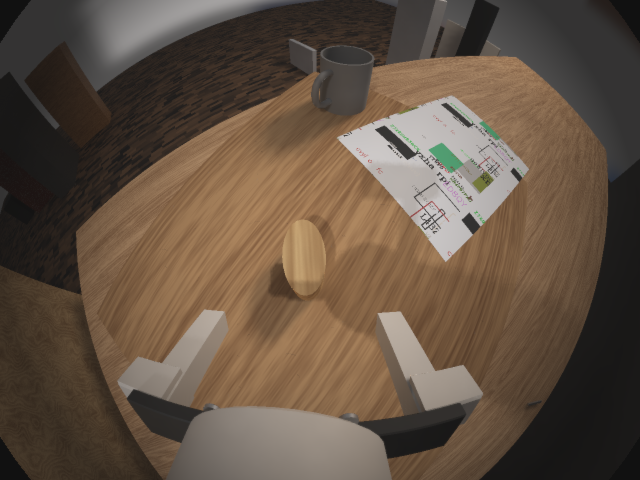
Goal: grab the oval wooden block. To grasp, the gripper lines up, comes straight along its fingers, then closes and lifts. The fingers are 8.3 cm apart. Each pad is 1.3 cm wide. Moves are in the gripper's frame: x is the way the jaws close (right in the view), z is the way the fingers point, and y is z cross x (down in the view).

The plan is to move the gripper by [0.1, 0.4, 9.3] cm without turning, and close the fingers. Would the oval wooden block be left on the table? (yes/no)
no

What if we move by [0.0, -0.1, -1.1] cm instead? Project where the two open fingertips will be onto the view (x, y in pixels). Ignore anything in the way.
[221, 329] and [381, 332]

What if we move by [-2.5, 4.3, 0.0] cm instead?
[206, 367] and [329, 376]

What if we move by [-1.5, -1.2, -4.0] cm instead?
[163, 340] and [362, 354]
